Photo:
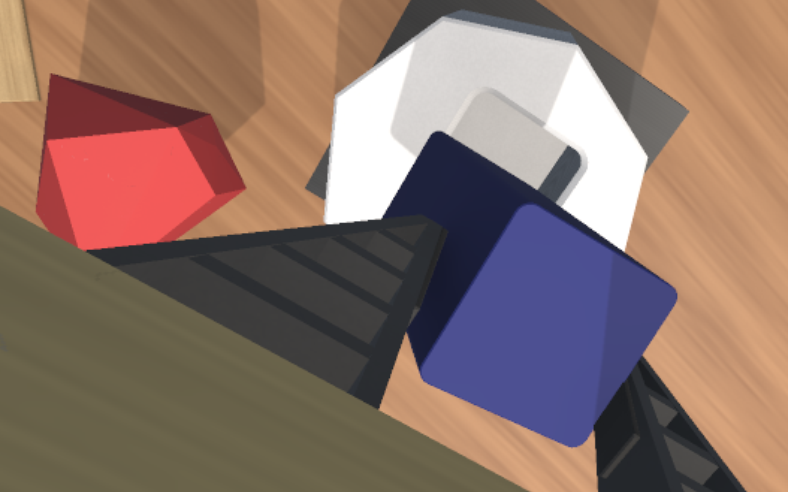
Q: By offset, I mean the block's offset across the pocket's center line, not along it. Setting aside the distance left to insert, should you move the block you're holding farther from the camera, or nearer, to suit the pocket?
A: Nearer

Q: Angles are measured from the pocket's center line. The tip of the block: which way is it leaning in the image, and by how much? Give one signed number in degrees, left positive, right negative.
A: 14°

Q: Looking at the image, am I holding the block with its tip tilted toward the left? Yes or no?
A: Yes

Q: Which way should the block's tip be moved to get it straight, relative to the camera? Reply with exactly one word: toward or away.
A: toward

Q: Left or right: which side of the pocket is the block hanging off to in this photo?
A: left

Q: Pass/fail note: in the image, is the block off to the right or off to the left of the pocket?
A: Off to the left

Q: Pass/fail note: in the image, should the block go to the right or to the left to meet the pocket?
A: To the right
